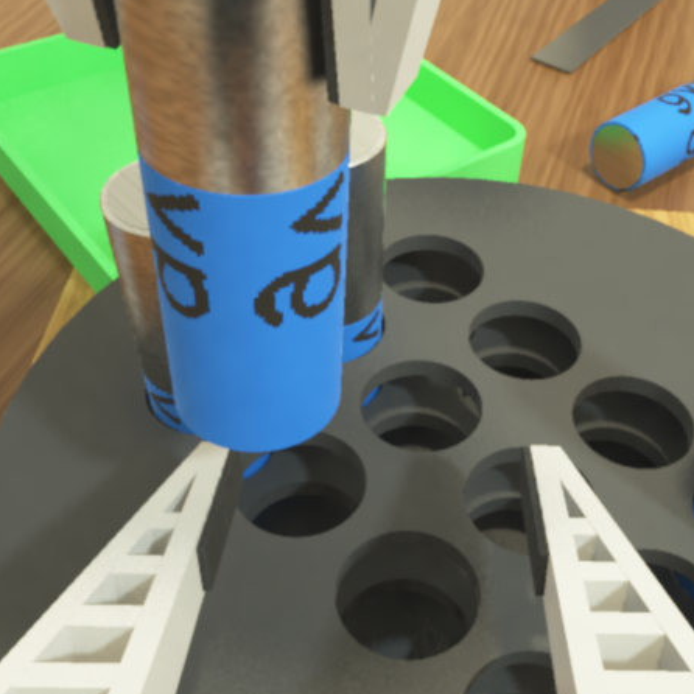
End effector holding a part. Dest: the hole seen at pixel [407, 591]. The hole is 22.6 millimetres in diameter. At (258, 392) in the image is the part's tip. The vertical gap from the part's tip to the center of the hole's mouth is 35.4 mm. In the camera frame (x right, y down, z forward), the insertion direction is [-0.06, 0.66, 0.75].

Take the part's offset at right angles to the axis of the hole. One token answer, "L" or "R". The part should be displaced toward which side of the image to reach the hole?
R
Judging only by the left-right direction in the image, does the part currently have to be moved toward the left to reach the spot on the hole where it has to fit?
No
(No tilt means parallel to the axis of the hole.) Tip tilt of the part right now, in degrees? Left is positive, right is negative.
+2.4°
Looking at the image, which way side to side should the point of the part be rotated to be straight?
Right
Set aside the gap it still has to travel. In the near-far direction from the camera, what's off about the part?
It's too far from the camera.
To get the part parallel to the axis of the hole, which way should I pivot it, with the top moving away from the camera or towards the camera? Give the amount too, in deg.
towards, 2.6°
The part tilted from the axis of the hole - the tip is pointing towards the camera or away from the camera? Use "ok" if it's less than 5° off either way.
ok
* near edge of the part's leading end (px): (254, 454)
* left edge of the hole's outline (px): (334, 594)
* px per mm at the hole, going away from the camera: 5.8
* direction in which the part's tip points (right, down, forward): [-0.09, 0.69, 0.72]
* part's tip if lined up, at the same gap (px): (420, 447)
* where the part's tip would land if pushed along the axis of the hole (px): (276, 543)
